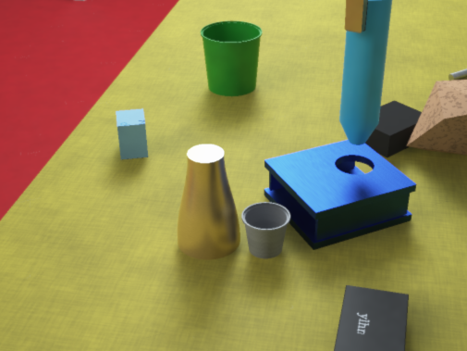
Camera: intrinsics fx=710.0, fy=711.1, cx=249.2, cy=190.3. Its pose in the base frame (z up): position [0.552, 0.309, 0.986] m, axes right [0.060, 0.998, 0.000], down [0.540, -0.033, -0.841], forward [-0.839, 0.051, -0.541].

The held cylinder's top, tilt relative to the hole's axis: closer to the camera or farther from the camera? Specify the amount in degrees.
0 degrees
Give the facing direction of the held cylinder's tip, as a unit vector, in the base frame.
[0.00, 0.00, -1.00]
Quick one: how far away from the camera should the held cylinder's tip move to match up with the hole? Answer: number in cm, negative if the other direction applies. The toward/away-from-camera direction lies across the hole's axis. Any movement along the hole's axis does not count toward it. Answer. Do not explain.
0.0
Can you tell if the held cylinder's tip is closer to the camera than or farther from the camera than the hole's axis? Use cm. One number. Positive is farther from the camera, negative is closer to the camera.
0.0
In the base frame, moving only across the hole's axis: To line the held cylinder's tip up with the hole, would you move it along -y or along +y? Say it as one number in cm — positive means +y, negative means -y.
0.0
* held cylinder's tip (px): (357, 141)
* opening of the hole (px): (354, 164)
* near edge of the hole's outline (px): (353, 174)
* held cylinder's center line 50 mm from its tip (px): (362, 83)
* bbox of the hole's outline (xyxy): [334, 154, 374, 174]
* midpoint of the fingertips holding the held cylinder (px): (365, 22)
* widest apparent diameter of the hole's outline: 40 px
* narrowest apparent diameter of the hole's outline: 20 px
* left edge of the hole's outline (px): (334, 162)
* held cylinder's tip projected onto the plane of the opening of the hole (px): (354, 164)
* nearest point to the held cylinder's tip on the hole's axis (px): (356, 141)
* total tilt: 0 degrees
